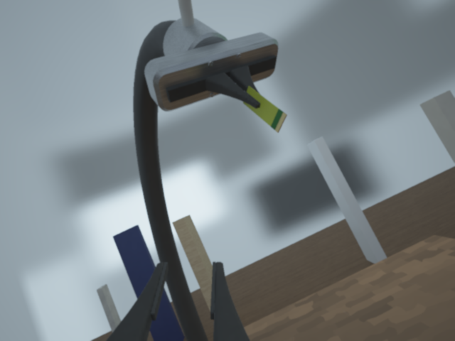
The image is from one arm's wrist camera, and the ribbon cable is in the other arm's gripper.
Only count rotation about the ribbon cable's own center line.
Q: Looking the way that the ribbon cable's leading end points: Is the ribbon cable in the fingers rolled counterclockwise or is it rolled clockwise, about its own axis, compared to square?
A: counterclockwise

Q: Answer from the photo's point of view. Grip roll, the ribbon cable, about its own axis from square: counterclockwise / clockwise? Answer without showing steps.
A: clockwise

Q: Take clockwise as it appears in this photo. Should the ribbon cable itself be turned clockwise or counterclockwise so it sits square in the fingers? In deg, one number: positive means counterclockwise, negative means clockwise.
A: 19
